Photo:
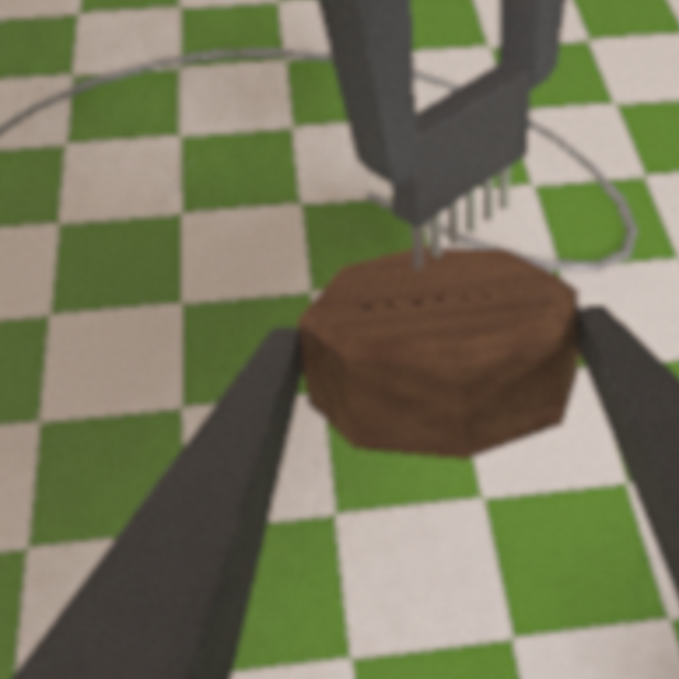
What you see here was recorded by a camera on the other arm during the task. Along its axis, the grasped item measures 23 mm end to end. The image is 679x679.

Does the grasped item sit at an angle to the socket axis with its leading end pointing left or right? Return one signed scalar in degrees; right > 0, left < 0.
-2
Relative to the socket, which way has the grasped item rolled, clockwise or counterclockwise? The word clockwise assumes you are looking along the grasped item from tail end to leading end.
counterclockwise
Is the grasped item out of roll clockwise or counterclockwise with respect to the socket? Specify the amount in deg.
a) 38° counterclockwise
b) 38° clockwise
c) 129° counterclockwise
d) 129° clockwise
a
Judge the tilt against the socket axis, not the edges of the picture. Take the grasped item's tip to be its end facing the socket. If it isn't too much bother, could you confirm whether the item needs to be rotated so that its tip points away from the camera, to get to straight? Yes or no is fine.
No
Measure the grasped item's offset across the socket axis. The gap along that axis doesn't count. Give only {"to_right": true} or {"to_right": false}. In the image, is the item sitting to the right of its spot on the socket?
{"to_right": true}
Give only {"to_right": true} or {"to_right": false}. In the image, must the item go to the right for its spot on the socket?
{"to_right": false}
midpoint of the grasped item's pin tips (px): (462, 236)
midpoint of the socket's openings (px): (428, 300)
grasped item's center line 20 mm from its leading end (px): (462, 116)
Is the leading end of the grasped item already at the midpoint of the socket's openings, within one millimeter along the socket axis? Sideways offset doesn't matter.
no
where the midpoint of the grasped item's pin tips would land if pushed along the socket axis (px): (465, 292)
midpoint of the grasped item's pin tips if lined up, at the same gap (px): (424, 243)
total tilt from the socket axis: 19°
